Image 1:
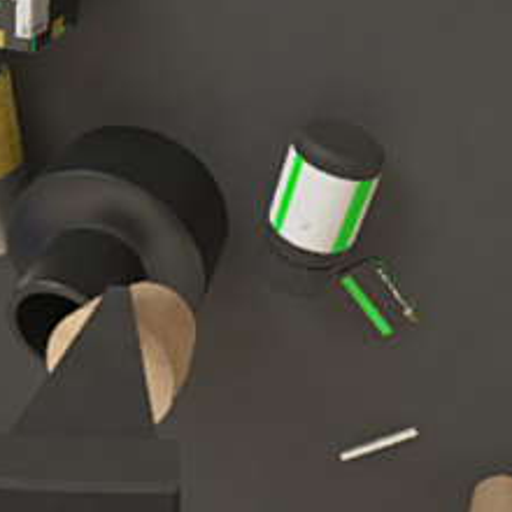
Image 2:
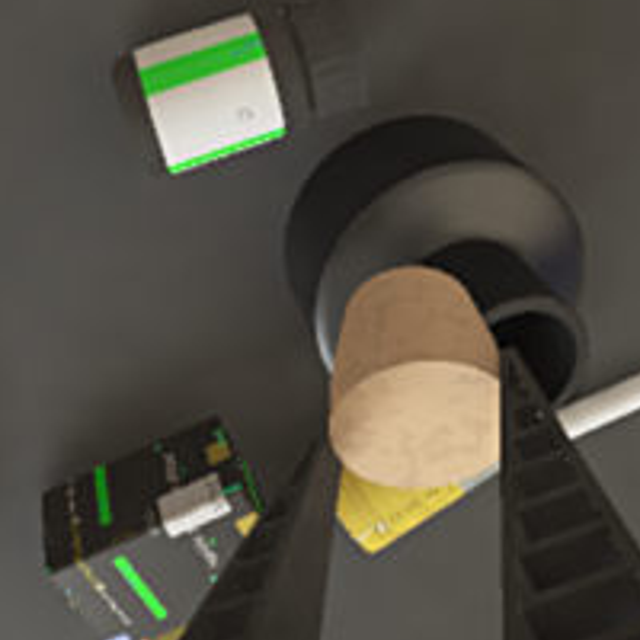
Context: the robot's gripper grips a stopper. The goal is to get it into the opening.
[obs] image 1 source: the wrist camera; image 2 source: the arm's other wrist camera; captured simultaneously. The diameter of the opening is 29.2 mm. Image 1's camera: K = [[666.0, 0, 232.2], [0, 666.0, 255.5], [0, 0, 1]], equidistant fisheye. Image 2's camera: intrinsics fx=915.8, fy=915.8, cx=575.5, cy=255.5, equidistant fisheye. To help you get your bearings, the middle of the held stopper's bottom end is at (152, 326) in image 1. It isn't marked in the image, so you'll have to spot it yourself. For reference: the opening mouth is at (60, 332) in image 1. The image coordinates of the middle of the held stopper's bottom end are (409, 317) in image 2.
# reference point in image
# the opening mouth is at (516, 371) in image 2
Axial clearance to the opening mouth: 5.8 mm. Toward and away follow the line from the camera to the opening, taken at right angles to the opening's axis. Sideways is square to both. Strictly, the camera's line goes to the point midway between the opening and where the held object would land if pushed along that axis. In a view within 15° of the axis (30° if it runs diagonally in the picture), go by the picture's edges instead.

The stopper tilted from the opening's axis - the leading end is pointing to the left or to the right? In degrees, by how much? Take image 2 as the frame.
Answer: 18° right
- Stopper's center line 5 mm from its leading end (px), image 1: (145, 333)
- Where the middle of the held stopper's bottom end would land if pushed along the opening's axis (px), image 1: (159, 311)
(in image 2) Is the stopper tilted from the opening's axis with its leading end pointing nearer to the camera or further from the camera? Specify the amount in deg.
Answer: 1° nearer
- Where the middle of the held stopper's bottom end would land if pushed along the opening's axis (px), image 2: (398, 302)
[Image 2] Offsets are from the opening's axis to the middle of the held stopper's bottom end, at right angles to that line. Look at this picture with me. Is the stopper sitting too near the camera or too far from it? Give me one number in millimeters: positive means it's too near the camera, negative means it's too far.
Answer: +32.1 mm
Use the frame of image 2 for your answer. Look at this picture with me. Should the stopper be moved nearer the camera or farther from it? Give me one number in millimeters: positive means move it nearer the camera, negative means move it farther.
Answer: -32.1 mm
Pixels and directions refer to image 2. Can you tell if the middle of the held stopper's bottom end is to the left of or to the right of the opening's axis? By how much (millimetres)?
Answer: 10.4 mm left
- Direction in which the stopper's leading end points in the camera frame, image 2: [-0.22, -0.60, 0.77]
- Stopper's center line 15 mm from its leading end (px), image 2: (416, 375)
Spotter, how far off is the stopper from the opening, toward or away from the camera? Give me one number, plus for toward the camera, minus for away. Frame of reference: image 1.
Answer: +26.4 mm
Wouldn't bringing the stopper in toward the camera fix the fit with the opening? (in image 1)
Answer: No
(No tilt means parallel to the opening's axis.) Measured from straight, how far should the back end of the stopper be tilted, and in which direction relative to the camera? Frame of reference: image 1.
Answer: 14°, away from the camera
